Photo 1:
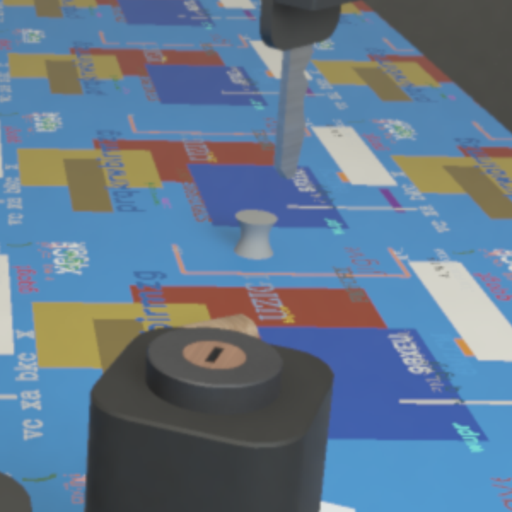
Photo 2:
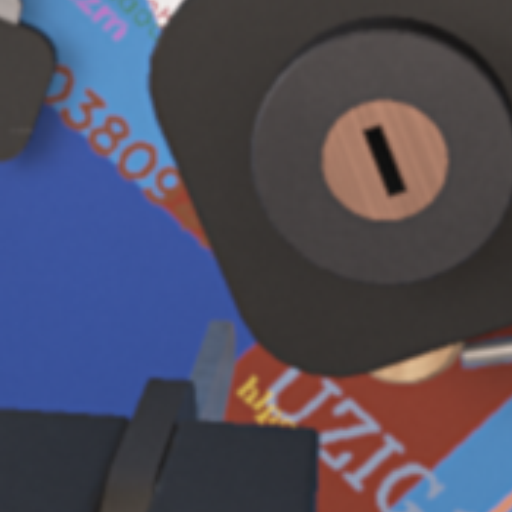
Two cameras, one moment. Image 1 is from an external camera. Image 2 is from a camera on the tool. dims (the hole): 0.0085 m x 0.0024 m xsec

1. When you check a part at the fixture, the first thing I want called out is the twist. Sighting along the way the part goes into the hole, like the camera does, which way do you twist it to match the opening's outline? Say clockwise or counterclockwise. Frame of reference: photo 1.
counterclockwise

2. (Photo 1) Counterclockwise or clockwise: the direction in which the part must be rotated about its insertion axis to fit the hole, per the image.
counterclockwise

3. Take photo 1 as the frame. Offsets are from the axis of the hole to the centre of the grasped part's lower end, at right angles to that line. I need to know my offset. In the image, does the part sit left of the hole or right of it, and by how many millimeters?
Right of it, 13 mm

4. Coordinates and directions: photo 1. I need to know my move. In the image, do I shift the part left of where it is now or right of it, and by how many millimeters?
Left of it, 13 mm

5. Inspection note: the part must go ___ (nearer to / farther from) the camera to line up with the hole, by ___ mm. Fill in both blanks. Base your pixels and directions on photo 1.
Farther from, 3 mm

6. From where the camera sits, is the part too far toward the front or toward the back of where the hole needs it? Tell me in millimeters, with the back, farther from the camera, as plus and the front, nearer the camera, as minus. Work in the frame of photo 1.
-3 mm

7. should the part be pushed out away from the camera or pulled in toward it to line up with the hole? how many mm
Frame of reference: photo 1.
pushed out away from the camera, 3 mm
